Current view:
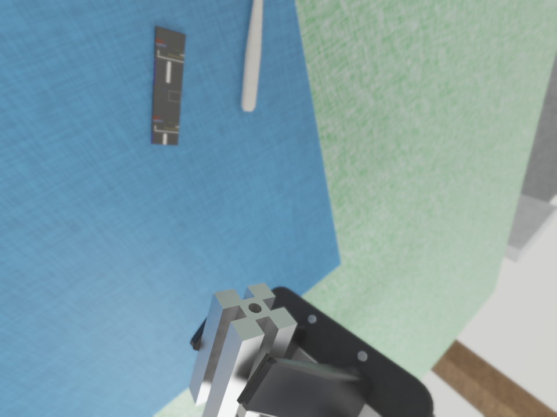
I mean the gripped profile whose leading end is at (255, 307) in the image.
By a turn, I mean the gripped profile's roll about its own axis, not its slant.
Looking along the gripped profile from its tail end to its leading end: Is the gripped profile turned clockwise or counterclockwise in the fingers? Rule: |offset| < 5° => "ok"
counterclockwise

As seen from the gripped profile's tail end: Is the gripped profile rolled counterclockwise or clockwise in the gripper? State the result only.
counterclockwise

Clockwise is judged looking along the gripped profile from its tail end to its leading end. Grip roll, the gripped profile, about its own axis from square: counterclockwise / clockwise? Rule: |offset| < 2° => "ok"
counterclockwise

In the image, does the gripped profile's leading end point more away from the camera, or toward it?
toward

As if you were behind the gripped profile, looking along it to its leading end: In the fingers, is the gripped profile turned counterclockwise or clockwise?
counterclockwise
